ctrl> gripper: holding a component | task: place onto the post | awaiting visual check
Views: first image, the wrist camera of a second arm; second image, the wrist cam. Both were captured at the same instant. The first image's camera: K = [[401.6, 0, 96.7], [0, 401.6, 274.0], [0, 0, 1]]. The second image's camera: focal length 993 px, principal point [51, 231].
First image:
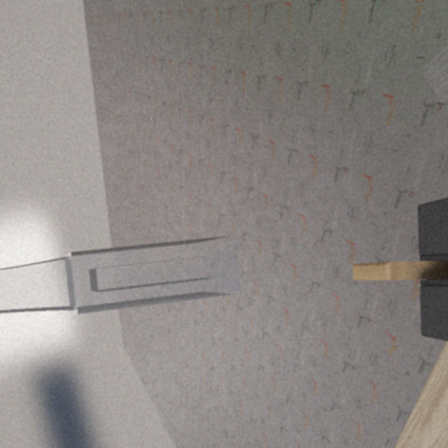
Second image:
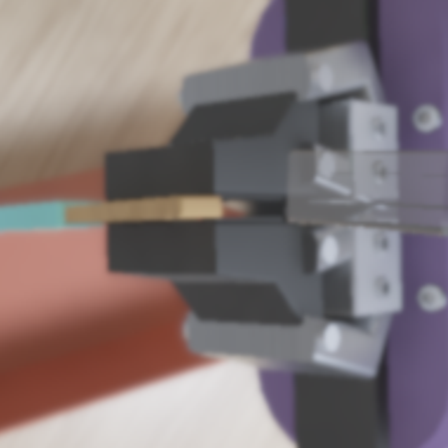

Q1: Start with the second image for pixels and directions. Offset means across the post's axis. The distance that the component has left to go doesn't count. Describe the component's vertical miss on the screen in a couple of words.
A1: Too far up
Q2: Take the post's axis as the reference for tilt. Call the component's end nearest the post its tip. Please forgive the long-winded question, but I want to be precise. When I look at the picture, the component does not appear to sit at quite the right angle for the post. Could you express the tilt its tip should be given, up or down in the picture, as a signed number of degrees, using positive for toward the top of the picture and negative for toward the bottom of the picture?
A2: -5°
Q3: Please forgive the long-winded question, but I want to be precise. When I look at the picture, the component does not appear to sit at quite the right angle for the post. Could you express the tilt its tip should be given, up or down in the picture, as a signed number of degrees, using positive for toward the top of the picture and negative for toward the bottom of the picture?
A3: -5°
